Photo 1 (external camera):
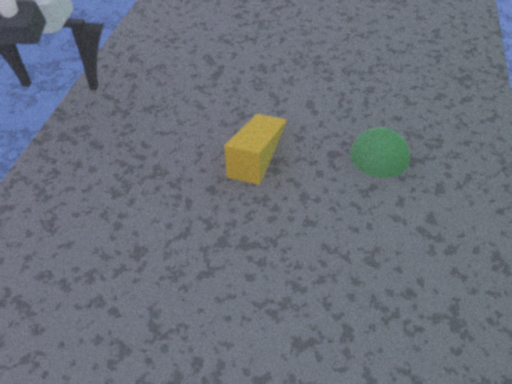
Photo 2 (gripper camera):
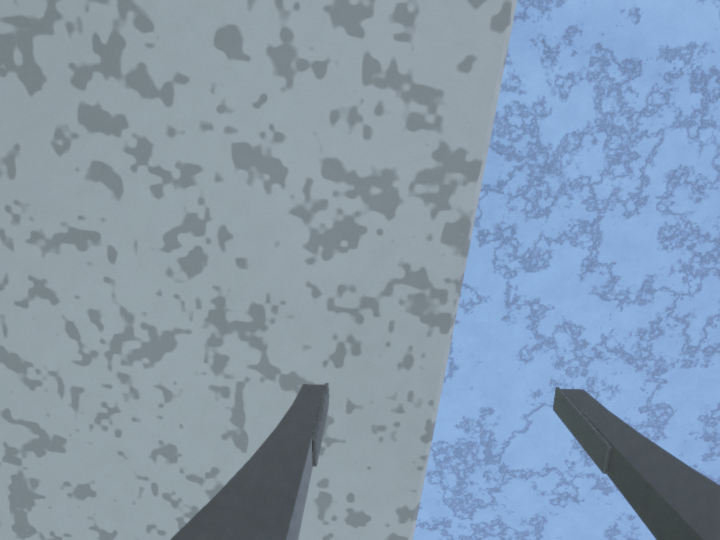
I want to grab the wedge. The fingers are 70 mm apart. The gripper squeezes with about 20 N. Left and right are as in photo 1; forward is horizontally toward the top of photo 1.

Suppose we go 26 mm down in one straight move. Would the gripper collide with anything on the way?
Yes
